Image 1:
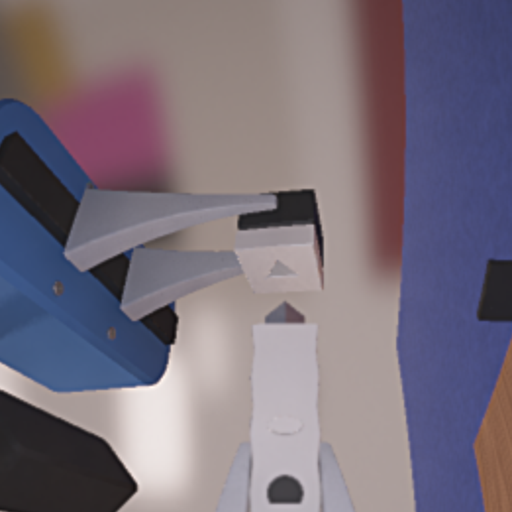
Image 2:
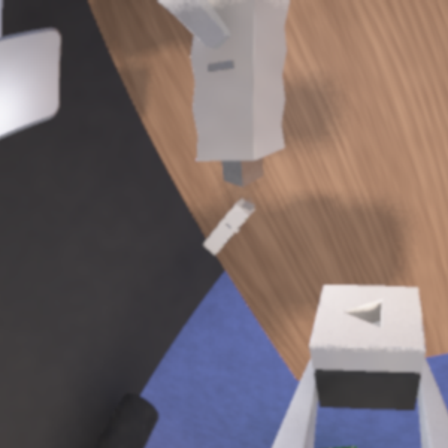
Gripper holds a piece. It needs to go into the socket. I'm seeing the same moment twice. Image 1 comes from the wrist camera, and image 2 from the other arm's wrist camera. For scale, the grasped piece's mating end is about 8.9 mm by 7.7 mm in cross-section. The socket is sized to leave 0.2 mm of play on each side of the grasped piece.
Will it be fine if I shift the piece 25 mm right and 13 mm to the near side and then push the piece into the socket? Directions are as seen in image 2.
No. Tilt the piece's tail end 5° left, pivoting on its tip. Roll it 10° counterclockwise, as seen from its tail end. Then make that move, and slide it straight in.

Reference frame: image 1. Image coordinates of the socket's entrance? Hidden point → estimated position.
(281, 271)

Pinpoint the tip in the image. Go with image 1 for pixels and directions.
(285, 310)

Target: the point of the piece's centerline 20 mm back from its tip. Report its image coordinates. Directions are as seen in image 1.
(285, 399)

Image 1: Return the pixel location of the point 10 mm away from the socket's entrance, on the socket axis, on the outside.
(279, 299)

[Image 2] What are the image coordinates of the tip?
(243, 181)

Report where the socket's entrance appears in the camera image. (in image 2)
(369, 312)

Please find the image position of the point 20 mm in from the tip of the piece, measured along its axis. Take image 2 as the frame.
(239, 90)

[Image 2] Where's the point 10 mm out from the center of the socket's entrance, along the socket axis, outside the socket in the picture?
(369, 276)

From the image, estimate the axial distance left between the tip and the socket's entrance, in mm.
30

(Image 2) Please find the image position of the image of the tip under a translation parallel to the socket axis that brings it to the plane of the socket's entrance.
(264, 293)

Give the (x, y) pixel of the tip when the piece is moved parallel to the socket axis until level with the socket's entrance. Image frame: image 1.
(290, 209)

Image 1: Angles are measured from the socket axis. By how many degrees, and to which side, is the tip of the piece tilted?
3° to the left

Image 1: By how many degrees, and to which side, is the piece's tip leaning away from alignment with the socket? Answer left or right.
3 degrees, left
